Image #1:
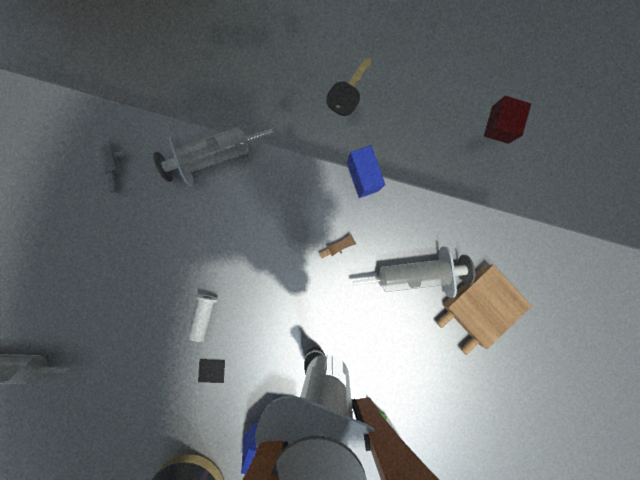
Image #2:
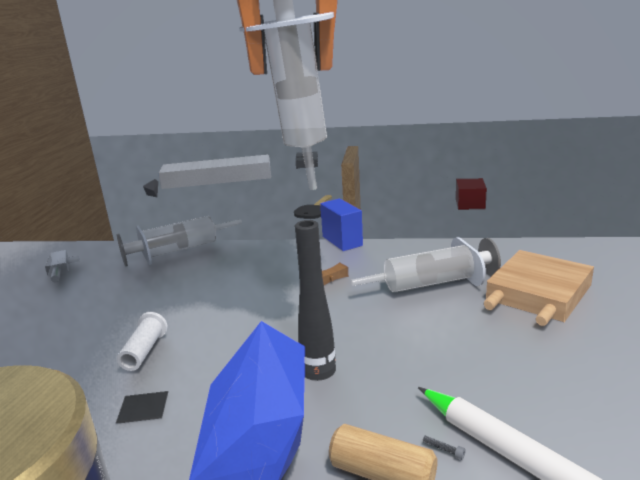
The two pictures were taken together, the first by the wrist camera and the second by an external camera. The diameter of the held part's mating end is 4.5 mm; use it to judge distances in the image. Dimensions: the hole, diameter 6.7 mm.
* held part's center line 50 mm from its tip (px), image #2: (295, 81)

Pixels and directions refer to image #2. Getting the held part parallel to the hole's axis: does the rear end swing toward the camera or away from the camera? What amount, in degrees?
away, 1°
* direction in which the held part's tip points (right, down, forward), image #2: [0.15, 0.89, 0.42]
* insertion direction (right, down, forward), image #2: [0.07, 0.91, 0.40]

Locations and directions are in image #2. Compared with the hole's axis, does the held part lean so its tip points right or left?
right

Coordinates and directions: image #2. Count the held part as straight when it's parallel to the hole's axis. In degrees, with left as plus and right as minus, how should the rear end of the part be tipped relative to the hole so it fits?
-5°

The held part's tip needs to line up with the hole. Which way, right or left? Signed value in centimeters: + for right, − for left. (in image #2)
-0.43

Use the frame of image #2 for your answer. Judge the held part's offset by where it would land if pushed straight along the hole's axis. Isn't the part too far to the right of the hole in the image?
Yes

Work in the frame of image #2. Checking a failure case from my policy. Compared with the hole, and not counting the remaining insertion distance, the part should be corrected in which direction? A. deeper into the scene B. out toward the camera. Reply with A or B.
B

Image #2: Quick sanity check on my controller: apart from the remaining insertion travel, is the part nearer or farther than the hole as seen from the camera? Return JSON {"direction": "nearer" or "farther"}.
{"direction": "farther"}
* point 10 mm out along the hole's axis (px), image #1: (316, 414)
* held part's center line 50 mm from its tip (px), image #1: (325, 405)
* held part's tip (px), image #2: (313, 188)
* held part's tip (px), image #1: (329, 357)
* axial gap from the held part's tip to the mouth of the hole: 0.63 cm
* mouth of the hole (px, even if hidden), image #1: (316, 405)
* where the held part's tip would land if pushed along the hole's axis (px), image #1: (328, 353)
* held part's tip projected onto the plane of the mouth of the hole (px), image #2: (314, 201)
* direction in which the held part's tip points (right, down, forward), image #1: [0.06, 0.03, 1.00]
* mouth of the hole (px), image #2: (306, 224)

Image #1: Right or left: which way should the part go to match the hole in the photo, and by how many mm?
Left, 9.1 mm

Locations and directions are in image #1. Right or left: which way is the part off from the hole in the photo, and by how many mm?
Right, 9.1 mm
